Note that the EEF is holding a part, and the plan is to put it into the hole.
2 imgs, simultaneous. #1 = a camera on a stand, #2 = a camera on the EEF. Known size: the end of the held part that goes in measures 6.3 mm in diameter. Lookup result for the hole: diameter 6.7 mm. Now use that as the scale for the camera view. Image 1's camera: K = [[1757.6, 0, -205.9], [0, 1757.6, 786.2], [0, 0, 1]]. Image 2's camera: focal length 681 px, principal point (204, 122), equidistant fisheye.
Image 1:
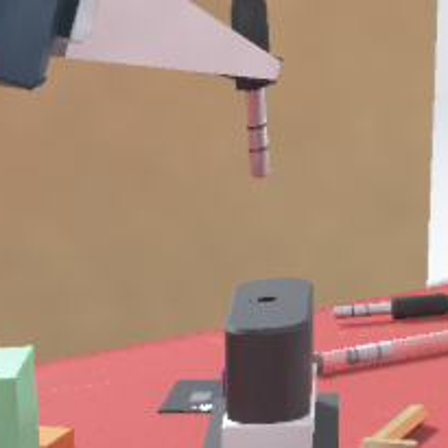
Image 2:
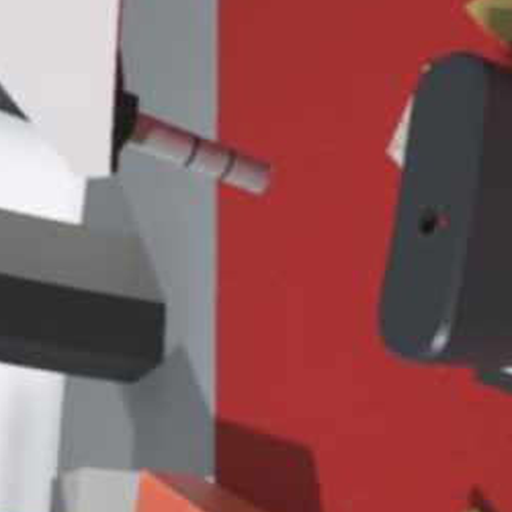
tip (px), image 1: (260, 175)
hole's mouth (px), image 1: (266, 299)
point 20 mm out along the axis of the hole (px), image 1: (266, 241)
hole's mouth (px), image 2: (428, 220)
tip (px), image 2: (266, 179)
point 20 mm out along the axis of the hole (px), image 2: (355, 205)
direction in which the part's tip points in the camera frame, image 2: [0.88, 0.36, 0.33]
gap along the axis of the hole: 42 mm
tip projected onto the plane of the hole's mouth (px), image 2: (434, 215)
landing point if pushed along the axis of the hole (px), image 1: (260, 300)
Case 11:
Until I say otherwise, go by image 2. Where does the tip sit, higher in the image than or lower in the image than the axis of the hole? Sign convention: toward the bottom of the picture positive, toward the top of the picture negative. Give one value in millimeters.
-1
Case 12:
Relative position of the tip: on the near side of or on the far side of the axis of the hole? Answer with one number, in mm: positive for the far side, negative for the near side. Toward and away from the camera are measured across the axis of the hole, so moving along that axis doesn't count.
-2
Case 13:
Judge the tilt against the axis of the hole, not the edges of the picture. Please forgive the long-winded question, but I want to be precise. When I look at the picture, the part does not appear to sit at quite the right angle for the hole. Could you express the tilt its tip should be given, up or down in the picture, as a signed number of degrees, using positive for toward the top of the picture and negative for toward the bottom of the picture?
+8°
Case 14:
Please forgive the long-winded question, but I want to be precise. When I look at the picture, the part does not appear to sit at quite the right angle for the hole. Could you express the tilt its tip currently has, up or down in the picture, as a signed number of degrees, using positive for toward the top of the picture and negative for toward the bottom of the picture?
-8°
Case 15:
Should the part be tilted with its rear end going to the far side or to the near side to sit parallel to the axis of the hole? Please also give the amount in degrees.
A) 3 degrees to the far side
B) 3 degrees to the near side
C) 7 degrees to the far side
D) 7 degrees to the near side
A
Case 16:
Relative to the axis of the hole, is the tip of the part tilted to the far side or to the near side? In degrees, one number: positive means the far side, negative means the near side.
3
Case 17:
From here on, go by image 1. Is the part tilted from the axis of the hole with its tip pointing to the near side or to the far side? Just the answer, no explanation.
far side
